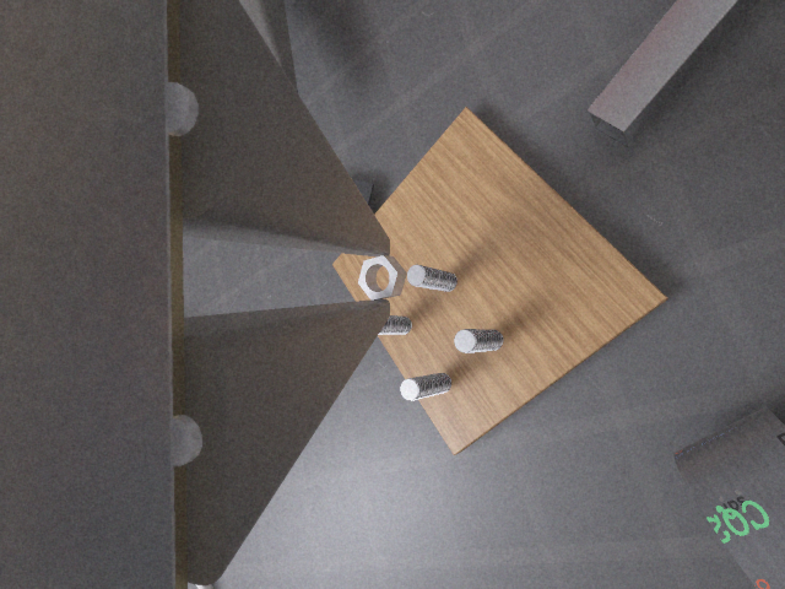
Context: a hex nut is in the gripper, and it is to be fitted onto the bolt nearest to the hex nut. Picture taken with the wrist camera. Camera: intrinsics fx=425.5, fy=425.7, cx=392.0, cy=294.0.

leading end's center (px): [387, 278]
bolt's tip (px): [415, 275]
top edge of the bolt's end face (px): [417, 264]
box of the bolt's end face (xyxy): [406, 264, 425, 285]
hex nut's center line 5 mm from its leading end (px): [380, 278]
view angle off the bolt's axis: 32°
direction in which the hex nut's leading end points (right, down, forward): [0.48, -0.03, 0.88]
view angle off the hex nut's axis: 29°
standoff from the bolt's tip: 16 mm
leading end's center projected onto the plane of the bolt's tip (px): [412, 282]

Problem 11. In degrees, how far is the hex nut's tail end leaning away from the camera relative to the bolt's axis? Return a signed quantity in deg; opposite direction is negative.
-7

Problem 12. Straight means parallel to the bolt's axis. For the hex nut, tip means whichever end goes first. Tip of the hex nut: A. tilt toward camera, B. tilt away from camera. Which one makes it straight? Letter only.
A
